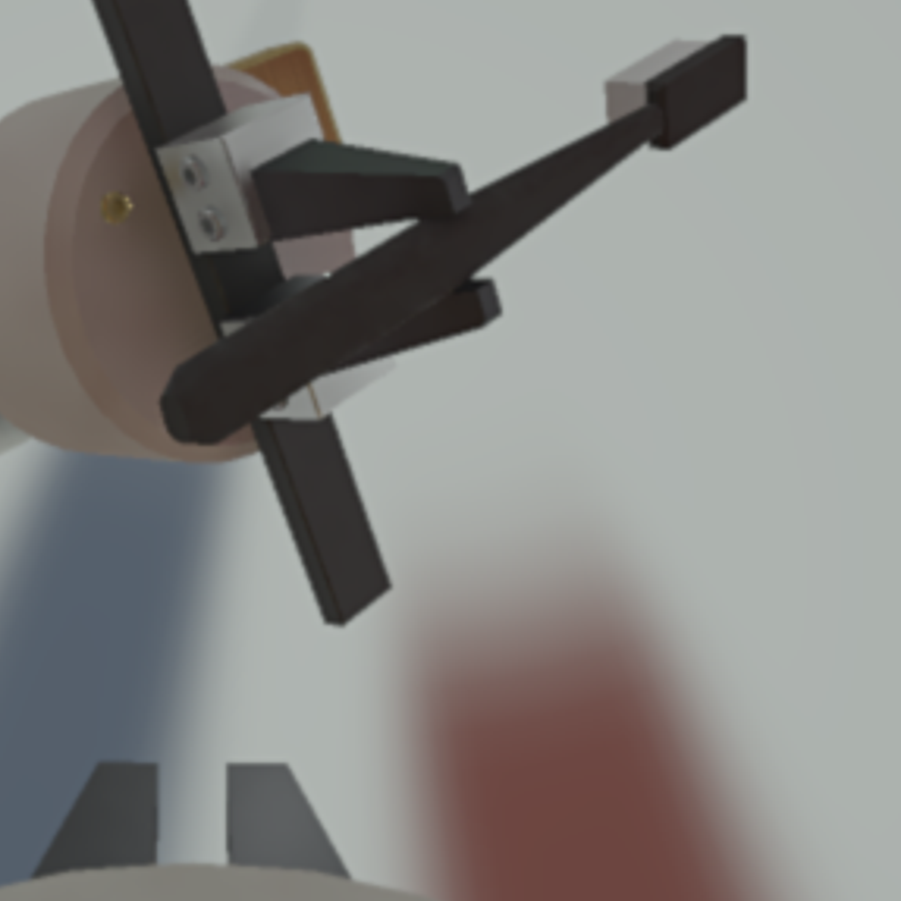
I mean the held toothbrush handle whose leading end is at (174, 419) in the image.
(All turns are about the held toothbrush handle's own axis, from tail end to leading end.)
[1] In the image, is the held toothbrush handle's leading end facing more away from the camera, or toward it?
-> toward
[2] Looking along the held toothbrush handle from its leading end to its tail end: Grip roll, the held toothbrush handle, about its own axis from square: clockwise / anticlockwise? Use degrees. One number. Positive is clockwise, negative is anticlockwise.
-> +12
